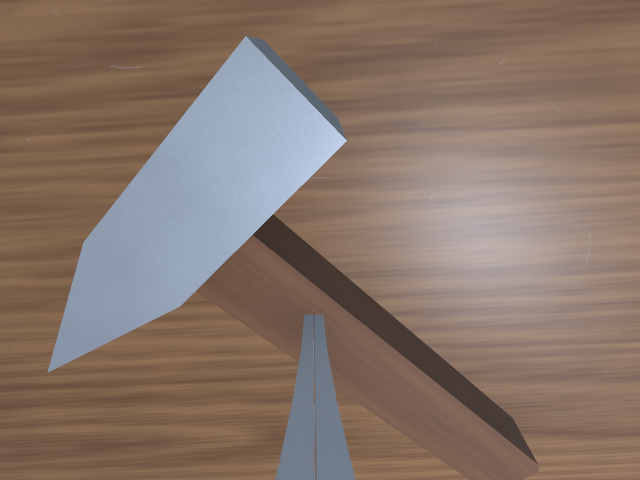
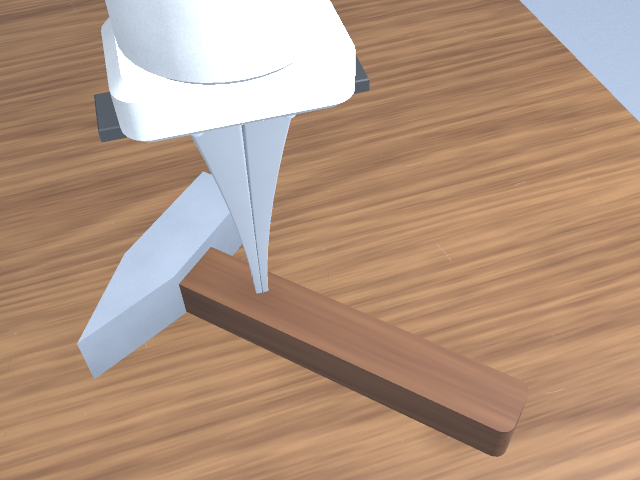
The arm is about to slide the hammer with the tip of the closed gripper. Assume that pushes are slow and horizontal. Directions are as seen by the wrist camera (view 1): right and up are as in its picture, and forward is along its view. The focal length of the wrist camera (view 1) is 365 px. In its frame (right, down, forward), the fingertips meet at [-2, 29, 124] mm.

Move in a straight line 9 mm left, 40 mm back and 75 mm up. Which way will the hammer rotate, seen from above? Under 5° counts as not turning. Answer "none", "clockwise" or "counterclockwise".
counterclockwise

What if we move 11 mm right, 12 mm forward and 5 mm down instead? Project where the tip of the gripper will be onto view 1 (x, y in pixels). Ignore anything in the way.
[344, 332]

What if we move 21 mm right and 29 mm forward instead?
[365, 308]

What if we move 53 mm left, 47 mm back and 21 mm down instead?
[56, 477]
